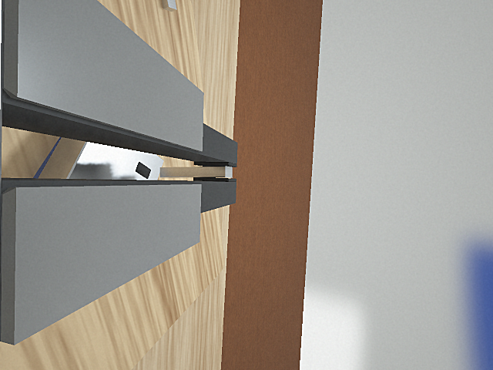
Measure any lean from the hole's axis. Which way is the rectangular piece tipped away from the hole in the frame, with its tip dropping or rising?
rising

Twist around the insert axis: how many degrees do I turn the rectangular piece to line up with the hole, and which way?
27.0°, clockwise

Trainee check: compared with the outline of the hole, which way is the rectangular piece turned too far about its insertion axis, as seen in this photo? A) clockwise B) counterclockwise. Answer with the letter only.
B

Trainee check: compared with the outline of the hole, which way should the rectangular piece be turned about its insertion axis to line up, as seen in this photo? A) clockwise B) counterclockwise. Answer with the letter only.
A

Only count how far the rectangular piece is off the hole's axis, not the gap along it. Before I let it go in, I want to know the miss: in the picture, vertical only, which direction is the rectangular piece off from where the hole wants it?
Down

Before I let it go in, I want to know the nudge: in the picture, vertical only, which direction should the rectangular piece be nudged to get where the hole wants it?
Up

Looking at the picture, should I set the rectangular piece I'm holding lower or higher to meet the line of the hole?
higher

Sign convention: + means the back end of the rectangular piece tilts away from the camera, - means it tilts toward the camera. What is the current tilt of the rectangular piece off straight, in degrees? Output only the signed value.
+5.1

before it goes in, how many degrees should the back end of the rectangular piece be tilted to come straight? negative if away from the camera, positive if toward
+5.1°

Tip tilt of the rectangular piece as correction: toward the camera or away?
As correction, the tip should be tilted 5.1° away from the camera.
